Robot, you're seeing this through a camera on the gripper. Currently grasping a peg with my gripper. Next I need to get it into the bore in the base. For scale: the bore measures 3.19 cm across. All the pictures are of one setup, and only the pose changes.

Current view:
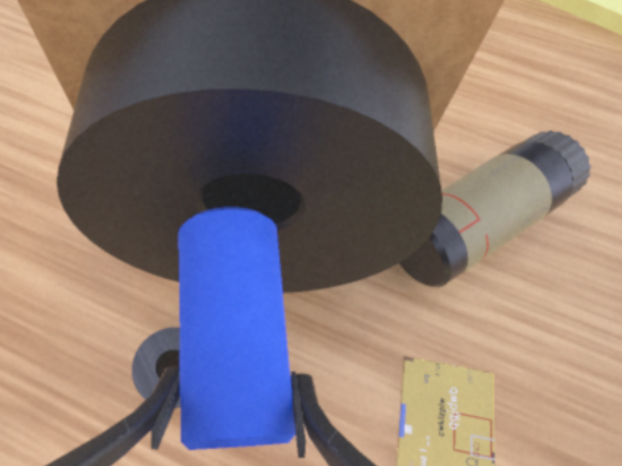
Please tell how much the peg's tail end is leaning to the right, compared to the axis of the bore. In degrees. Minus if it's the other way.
7
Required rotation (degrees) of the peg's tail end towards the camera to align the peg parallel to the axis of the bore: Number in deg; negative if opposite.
2
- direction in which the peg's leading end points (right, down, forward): [-0.06, -0.94, 0.35]

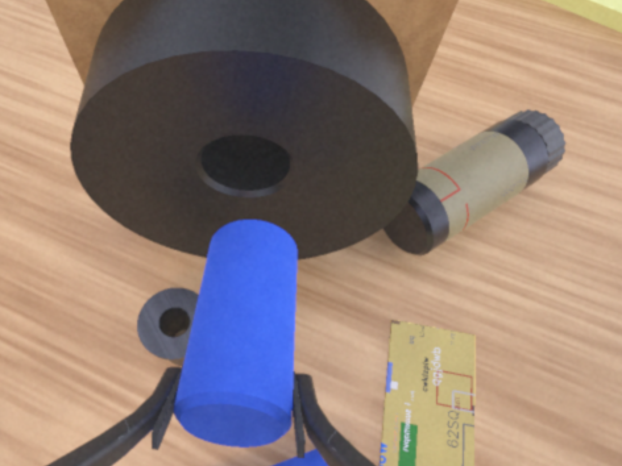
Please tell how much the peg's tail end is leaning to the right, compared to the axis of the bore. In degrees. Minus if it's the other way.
-3
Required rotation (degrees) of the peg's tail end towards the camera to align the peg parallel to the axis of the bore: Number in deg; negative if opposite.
-18
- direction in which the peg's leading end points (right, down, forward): [0.09, -0.75, 0.66]

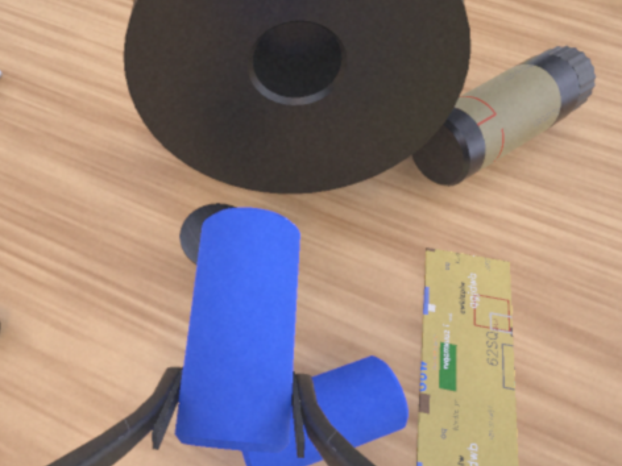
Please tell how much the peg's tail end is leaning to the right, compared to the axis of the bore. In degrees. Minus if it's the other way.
-2
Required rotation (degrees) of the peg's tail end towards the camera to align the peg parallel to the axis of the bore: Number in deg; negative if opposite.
6
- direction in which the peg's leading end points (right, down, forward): [0.09, -0.94, 0.32]

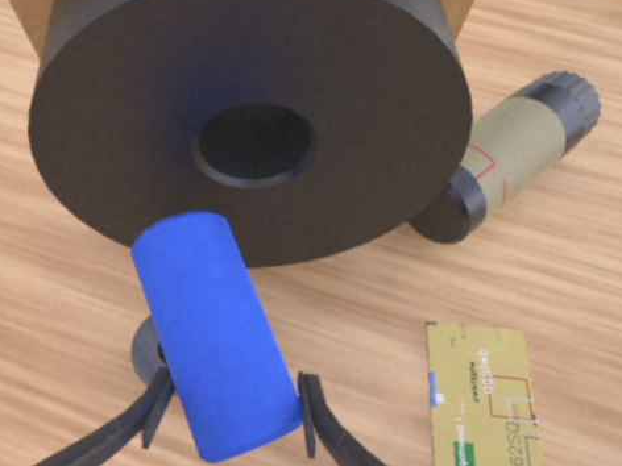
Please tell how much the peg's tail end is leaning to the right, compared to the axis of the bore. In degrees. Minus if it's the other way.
20
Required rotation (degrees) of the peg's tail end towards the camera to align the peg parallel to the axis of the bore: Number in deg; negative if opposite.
7
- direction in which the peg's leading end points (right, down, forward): [-0.37, -0.90, 0.25]
